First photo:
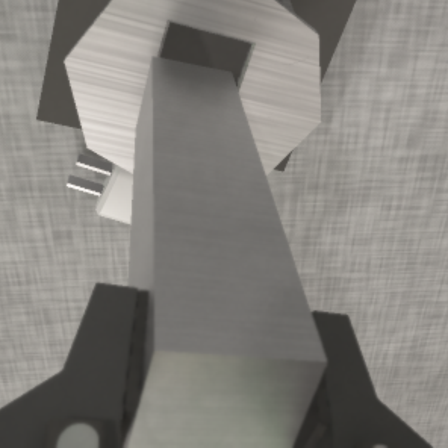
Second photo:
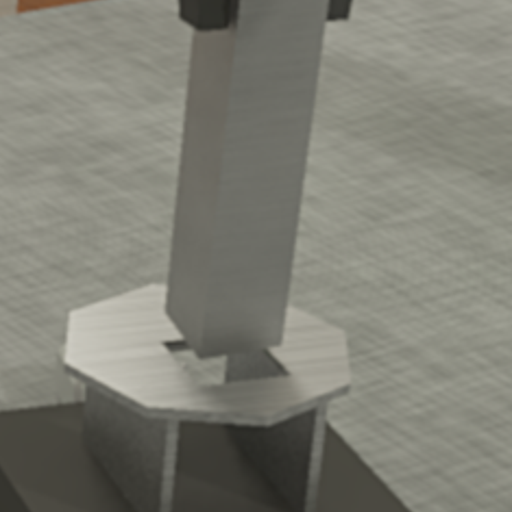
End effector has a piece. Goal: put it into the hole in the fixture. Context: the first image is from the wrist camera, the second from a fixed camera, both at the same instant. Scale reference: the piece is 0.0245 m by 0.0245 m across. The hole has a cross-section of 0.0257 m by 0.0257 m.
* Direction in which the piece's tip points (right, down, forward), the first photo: [-0.19, -0.39, 0.90]
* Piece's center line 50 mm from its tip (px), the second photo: [241, 171]
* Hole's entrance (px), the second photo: [225, 358]
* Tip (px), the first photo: [183, 100]
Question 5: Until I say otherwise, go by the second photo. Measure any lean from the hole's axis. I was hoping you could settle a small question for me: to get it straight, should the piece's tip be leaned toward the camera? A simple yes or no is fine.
Yes
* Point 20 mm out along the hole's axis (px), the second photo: [232, 291]
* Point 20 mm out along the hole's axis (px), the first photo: [200, 104]
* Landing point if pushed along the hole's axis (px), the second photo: [221, 342]
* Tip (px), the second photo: [222, 329]
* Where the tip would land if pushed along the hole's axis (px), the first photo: [183, 93]
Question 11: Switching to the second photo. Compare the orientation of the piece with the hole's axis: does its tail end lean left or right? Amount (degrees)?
Right, 1°
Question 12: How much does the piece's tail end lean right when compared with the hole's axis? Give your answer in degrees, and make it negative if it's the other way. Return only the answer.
1
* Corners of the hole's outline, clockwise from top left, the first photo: [169, 23], [252, 44], [228, 113], [149, 95]
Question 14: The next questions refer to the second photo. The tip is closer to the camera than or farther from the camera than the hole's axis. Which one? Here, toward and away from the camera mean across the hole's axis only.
Farther
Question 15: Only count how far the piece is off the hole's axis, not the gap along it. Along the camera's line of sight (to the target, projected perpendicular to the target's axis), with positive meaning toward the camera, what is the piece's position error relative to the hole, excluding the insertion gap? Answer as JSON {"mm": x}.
{"mm": -9.7}
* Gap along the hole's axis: 4.1 mm
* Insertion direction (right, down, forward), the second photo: [-0.05, 0.88, 0.48]
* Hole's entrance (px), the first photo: [200, 70]
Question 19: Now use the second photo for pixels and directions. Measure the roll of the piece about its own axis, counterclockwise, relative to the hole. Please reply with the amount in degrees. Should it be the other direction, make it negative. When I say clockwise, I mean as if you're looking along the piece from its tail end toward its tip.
2
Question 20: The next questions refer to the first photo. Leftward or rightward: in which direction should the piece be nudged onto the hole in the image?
Rightward
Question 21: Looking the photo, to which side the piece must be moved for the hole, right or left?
Right
